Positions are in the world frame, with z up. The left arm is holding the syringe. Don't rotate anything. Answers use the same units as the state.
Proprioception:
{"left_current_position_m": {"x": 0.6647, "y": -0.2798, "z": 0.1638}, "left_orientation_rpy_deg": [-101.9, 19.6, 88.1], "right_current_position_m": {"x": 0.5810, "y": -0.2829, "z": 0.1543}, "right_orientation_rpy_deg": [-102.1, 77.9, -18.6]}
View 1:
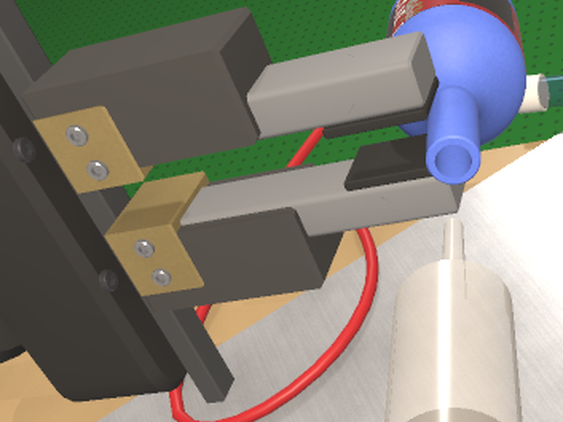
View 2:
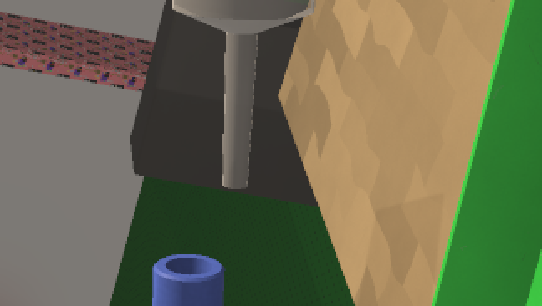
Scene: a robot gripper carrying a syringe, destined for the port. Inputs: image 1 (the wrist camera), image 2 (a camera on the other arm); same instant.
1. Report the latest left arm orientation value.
[-101.9, 19.6, 88.1]
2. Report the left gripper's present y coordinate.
-0.2798
